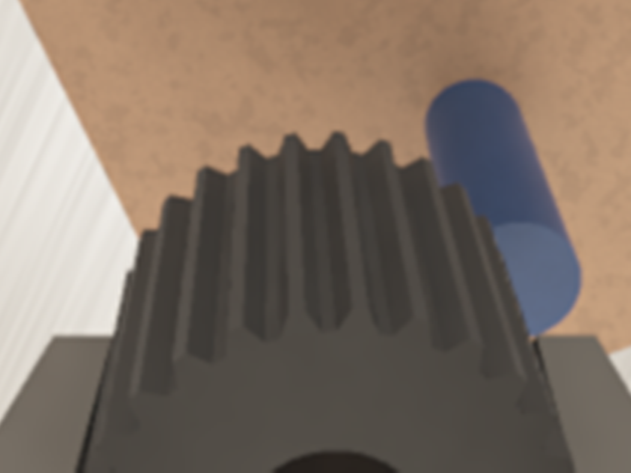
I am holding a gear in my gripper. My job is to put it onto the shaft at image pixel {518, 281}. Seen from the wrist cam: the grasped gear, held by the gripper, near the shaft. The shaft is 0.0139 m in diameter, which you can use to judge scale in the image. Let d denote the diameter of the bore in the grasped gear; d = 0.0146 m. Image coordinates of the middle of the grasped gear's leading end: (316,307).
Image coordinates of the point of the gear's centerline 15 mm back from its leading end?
(324,436)
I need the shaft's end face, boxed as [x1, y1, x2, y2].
[454, 222, 582, 338]
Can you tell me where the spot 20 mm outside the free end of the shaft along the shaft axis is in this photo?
(562,436)
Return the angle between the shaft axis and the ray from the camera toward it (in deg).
38 degrees
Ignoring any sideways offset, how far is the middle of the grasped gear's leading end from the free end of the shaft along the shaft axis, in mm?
7.5 mm
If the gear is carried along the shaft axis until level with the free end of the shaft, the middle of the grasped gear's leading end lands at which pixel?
(317,257)
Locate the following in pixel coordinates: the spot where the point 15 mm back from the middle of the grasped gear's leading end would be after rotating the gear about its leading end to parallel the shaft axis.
(315,432)
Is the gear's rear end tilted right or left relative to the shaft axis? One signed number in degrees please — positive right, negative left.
+3
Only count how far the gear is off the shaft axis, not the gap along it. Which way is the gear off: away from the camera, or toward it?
toward
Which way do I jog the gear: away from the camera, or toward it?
away
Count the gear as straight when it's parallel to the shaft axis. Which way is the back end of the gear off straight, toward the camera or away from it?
Away from the camera, by 2°.
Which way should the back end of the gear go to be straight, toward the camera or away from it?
Toward the camera, by 2°.
